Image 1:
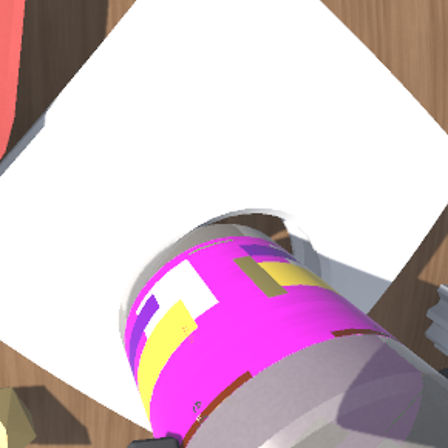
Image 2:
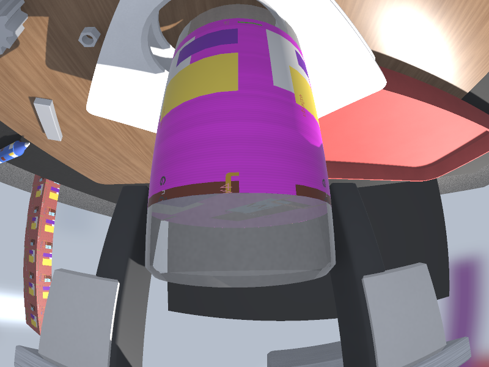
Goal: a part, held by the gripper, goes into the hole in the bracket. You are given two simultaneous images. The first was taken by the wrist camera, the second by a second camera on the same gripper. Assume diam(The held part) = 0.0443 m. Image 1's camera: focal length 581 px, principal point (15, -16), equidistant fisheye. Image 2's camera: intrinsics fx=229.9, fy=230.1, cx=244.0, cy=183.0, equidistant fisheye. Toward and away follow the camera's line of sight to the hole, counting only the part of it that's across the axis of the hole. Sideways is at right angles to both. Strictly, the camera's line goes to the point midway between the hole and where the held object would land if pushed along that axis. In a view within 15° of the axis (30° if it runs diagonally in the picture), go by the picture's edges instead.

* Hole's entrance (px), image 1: (238, 306)
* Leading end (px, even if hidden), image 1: (206, 304)
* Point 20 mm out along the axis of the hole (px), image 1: (269, 344)
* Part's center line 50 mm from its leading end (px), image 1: (289, 422)
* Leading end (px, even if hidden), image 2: (237, 53)
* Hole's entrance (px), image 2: (213, 50)
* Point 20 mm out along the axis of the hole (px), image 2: (209, 90)
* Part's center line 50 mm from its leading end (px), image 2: (239, 186)
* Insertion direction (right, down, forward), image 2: [-0.02, -0.95, 0.31]
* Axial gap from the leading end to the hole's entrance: 0.1 mm
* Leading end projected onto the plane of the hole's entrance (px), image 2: (237, 53)
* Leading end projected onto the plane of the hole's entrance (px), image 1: (206, 304)
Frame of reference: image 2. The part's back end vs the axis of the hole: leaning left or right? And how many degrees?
0°
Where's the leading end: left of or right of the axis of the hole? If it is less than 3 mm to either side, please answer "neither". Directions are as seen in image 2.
Right
